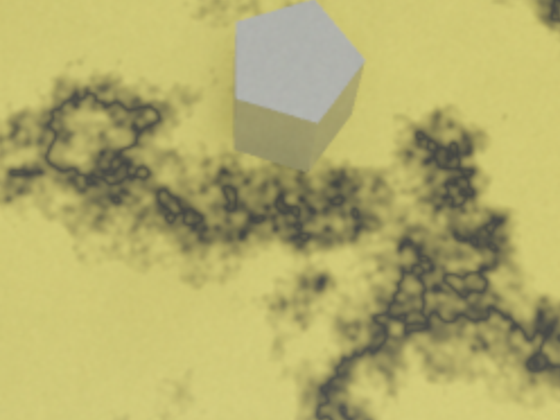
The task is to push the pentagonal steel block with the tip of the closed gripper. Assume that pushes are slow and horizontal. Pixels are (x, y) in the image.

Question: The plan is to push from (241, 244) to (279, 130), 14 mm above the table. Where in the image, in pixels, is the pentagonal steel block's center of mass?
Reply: (290, 88)

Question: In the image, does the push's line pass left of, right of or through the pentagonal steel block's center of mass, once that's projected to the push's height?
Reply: Through it

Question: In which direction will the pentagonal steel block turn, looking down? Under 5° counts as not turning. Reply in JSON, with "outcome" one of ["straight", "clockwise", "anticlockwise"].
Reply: {"outcome": "straight"}
